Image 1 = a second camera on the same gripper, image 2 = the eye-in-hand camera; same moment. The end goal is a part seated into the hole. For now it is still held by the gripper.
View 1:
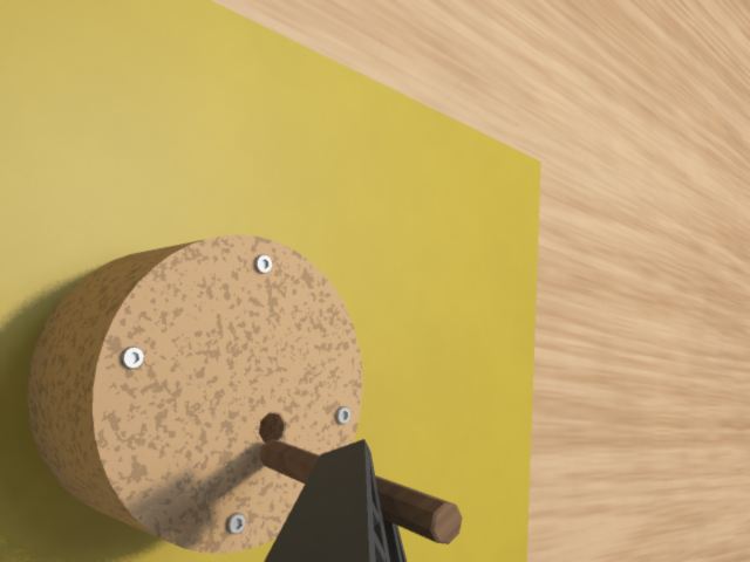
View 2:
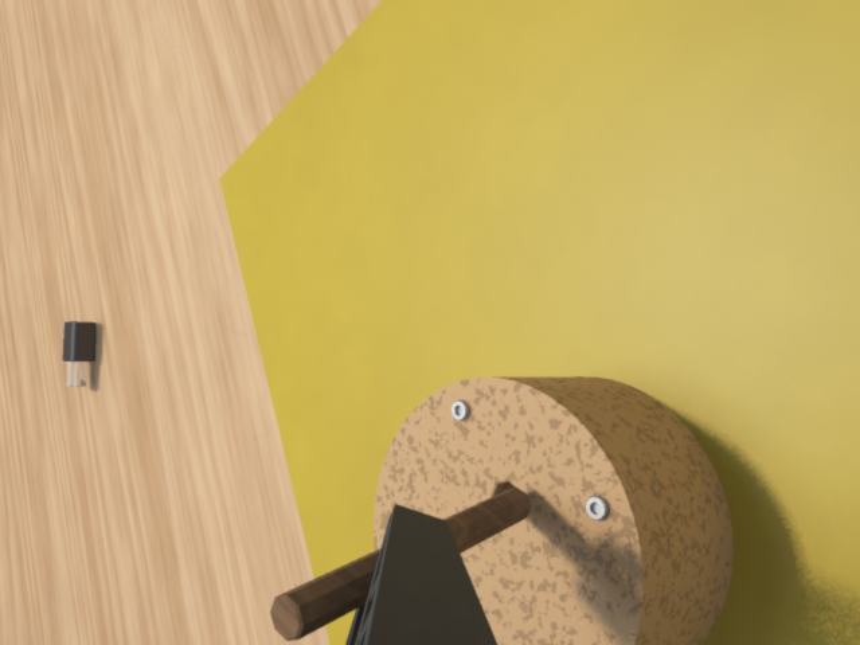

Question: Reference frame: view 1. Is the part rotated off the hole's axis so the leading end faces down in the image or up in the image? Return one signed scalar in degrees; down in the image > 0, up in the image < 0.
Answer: -4.4
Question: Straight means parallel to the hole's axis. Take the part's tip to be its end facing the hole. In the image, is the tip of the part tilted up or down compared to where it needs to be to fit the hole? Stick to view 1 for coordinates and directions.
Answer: up
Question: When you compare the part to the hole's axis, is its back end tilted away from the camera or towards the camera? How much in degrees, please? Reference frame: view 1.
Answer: towards, 8.5°
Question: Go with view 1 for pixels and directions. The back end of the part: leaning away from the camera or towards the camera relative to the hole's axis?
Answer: towards
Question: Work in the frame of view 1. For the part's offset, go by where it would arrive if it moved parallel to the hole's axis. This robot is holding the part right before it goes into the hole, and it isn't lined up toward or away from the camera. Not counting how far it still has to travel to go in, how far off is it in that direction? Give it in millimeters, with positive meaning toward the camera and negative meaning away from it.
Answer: +1 mm
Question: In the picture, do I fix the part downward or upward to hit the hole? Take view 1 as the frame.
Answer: Fix it upward in the picture.
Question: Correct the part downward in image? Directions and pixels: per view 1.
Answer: No
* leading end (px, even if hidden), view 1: (271, 453)
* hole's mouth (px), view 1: (272, 428)
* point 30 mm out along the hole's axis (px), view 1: (341, 439)
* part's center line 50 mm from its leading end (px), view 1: (373, 493)
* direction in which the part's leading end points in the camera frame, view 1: [-0.56, 0.04, 0.83]
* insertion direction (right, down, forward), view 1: [-0.69, 0.07, 0.72]
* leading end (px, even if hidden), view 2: (518, 503)
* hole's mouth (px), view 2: (505, 499)
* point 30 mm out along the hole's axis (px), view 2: (421, 515)
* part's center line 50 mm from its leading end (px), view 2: (383, 570)
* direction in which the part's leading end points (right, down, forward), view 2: [0.60, -0.07, 0.79]
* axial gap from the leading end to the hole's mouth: 4 mm
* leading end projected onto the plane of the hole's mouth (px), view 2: (527, 501)
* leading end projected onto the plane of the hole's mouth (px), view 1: (263, 451)
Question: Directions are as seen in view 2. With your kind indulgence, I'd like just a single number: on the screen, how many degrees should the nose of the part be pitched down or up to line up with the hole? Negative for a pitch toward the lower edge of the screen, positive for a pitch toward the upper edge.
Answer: -8.5°
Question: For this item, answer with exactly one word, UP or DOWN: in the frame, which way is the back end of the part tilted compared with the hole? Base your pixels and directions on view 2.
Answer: DOWN
